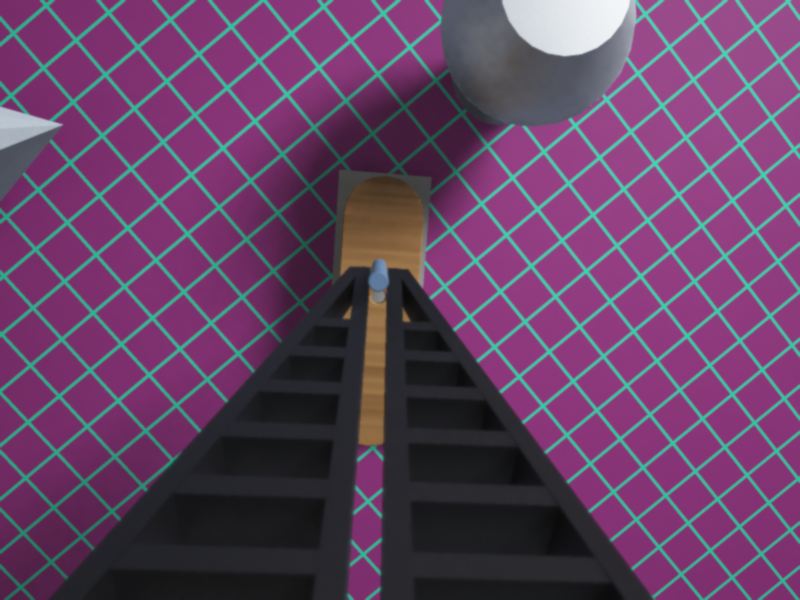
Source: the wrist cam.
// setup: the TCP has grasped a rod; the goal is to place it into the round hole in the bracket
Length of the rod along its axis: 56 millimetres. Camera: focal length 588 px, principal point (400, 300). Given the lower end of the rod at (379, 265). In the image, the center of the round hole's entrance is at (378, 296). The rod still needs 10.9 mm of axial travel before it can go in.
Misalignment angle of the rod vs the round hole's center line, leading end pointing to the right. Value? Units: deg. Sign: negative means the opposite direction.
1

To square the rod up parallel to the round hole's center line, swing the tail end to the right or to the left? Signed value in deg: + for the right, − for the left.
1
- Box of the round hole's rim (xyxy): [371, 289, 385, 303]
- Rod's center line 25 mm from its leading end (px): (378, 271)

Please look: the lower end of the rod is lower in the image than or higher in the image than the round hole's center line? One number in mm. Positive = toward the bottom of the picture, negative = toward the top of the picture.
-10
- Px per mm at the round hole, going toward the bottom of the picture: 3.2

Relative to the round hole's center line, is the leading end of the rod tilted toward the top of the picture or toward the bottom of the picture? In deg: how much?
2° up

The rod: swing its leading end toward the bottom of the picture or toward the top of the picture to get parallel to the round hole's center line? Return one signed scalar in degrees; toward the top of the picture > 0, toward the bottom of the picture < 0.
-2
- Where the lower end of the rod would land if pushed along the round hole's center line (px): (378, 264)
